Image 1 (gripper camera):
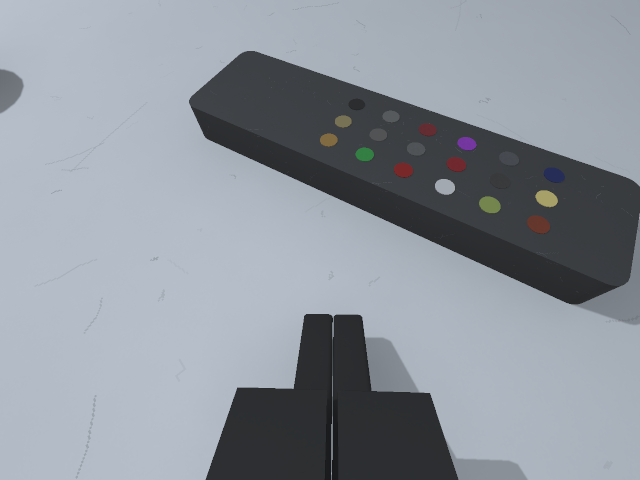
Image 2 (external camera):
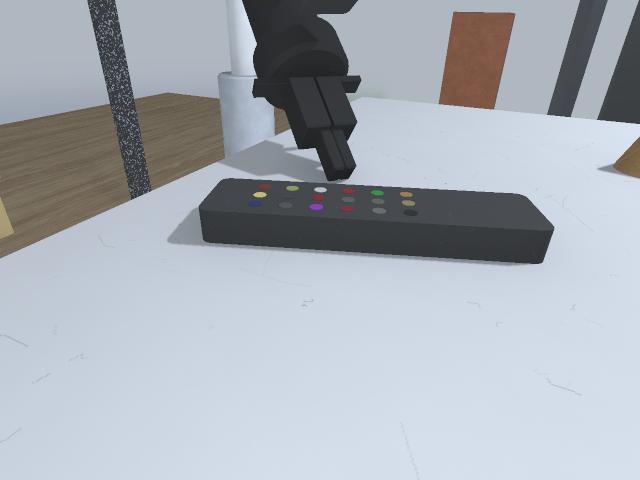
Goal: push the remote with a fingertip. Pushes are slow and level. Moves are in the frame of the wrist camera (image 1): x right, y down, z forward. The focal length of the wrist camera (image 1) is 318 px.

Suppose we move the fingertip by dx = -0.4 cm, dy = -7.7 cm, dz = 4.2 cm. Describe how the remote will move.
It slides, and turns clockwise by about 20° (seen from above).

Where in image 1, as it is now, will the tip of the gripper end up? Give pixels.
[321, 138]

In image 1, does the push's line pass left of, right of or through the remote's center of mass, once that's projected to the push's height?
Left of it
